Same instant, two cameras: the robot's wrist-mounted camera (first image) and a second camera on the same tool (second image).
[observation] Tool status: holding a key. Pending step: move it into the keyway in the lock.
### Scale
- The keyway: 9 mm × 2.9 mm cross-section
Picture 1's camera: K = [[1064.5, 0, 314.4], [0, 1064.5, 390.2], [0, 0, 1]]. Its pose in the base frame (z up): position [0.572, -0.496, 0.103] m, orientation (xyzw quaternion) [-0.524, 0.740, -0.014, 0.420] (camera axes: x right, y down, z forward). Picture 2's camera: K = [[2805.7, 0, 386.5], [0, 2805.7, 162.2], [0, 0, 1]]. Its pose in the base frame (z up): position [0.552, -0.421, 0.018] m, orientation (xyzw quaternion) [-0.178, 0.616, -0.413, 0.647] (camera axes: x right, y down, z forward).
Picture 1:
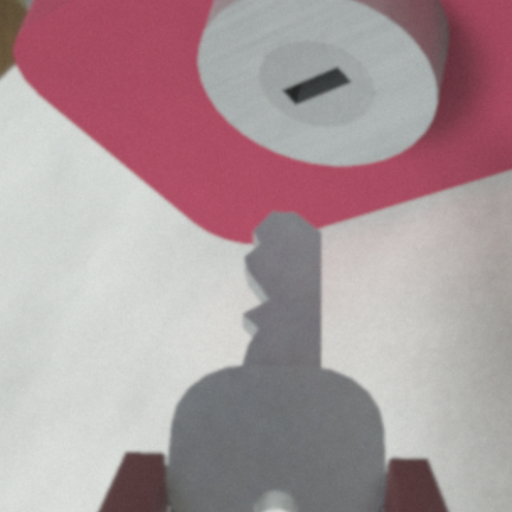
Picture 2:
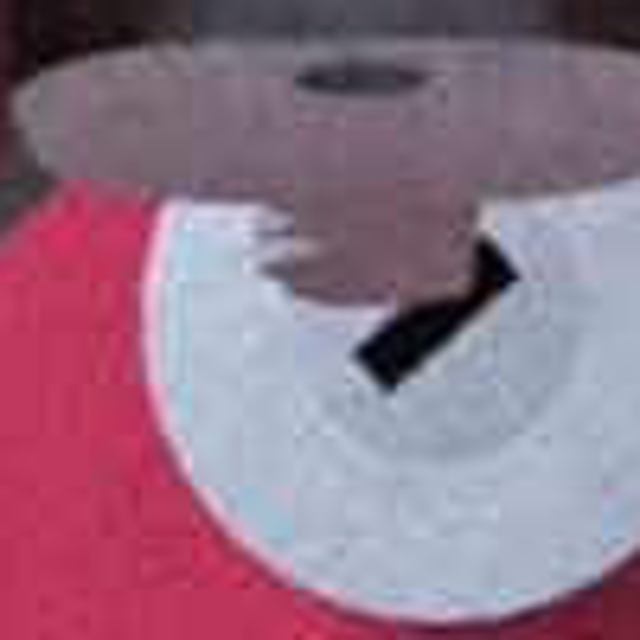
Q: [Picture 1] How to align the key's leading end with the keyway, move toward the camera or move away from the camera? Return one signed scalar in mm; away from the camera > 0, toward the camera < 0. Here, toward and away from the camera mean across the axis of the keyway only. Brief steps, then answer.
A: Tip at [283, 219], keyway at [316, 86]
Gap along the axis ≈ 21.3 mm
Pushed straight in, it lands at [319, 80]
Its miss has a component of 6.1 px toward the camera
Scale that way ≈ 5.6 px/mm
Offset = 6.1 / 5.6 = 1.1 mm
Final answer: 1.1
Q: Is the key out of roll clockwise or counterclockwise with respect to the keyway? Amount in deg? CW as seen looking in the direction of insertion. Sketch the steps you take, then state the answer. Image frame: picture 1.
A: Across its tip, its midline runs from [271, 219] to [294, 220]
Matched to the keyway, that would run from [274, 224] to [292, 214]
So it's rolled about 40° clockwise
Final answer: 40° clockwise
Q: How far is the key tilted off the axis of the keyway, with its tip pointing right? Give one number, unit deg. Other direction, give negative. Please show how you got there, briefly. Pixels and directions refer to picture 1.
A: Tip at [283, 219]
30 mm back along its center line: [277, 441]
If it were straight, that would be at [221, 456]
The difference has a component of 49.4 px right
At about 10.01 px/mm, that's 49.4 / 10.01 = 4.9 mm
Its rear end leans asin(4.9 / 30) = 9° that way, so its tip points left
Final answer: -9
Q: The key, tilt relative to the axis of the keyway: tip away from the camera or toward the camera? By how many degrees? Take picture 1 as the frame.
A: 10° away
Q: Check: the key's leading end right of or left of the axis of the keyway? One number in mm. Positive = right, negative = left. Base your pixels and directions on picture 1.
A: 0.2
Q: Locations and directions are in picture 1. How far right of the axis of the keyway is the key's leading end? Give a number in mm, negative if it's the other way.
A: 0.2
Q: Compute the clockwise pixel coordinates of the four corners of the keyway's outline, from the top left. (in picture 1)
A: [281, 90], [337, 66], [352, 81], [296, 104]
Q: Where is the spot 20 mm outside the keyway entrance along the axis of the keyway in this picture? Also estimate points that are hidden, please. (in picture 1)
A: [282, 215]
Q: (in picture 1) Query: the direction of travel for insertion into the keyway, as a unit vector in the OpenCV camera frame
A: [0.20, -0.88, 0.44]
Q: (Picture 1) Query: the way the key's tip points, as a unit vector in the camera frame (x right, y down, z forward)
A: [0.00, -0.82, 0.58]
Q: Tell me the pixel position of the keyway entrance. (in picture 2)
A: [436, 314]
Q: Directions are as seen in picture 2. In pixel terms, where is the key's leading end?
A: [361, 278]
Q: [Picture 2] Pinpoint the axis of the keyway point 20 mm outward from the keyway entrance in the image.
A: [359, 303]
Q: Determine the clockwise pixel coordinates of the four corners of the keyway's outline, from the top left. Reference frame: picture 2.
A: [350, 352], [484, 231], [523, 275], [388, 396]
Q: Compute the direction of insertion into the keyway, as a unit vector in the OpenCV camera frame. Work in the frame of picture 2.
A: [0.18, 0.08, 0.98]
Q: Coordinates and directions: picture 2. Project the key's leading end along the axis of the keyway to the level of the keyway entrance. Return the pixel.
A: [442, 293]
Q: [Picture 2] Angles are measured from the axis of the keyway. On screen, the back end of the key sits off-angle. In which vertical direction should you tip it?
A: Down
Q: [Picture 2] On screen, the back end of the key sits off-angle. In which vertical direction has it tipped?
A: Up
